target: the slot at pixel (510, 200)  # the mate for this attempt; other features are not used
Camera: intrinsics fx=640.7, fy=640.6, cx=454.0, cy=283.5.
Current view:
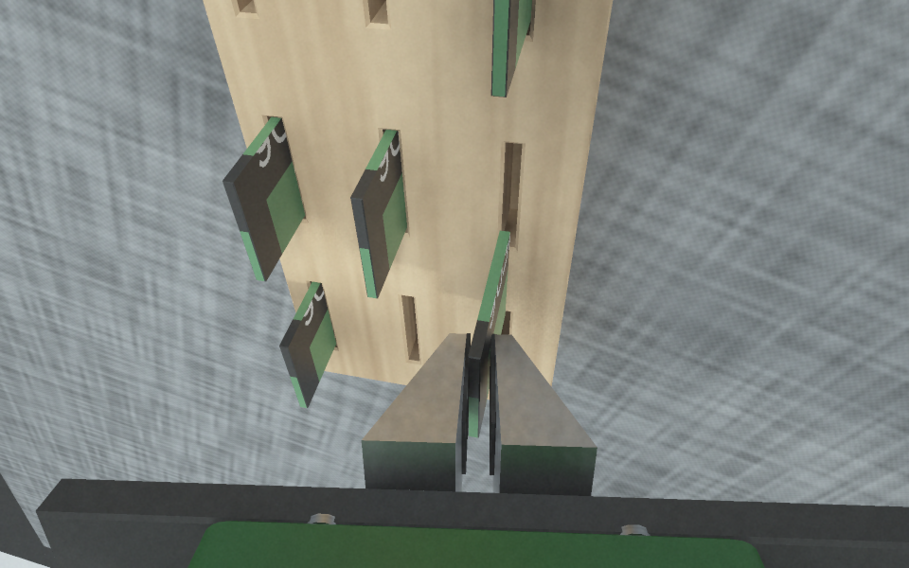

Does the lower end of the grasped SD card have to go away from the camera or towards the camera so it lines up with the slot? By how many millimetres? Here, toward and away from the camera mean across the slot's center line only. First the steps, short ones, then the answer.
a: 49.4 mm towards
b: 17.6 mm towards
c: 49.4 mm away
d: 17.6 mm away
Leading end at (502, 274), slot at (510, 200)
Gap along the axis ≈ 2.4 mm
Pushed straight in, it lands at (504, 266)
Its miss has a component of 65.3 px away from the camera
Scale that way ≈ 3.71 px/mm
Offset = 65.3 / 3.71 = 17.6 mm
Final answer: b
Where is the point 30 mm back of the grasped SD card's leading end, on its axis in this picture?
(475, 391)
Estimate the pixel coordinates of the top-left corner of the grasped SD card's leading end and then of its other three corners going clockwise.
(499, 229), (510, 231), (505, 313), (495, 312)
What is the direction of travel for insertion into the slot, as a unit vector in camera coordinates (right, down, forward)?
[0.22, -0.71, 0.67]
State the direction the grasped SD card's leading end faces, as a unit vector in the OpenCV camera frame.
[0.21, -0.70, 0.69]
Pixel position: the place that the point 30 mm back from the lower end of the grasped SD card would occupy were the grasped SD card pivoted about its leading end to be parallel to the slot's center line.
(474, 392)
